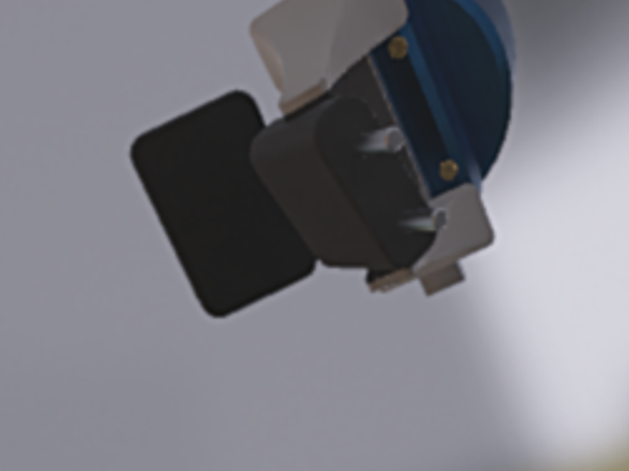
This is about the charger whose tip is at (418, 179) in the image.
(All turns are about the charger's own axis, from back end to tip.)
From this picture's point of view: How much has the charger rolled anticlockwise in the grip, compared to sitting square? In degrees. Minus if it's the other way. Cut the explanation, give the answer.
+8

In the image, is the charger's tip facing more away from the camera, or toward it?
toward

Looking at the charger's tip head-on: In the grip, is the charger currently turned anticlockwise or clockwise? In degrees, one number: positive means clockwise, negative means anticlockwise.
-8
